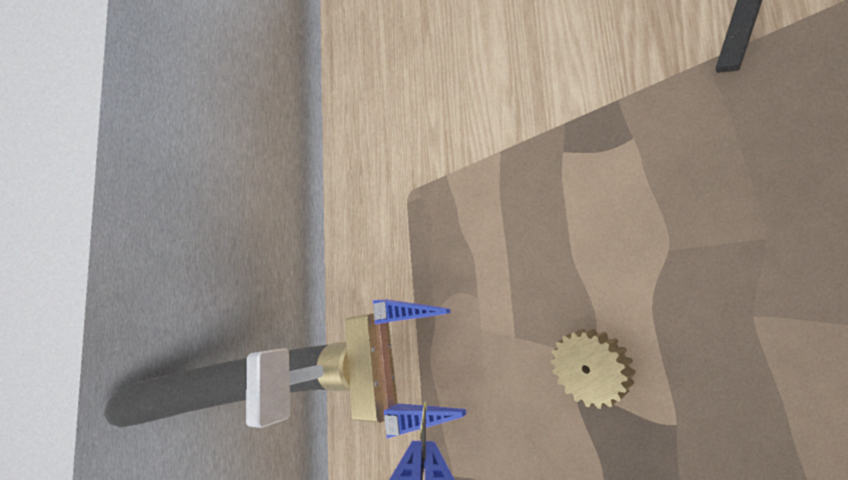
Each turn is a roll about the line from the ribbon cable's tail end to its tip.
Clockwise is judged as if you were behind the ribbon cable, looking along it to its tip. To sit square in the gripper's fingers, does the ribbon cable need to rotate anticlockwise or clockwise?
Anticlockwise

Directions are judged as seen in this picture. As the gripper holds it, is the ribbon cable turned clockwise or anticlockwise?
Clockwise

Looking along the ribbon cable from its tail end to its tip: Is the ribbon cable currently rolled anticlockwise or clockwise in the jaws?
Clockwise

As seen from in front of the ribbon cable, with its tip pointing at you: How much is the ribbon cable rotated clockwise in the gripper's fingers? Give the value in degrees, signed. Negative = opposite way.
-7.1
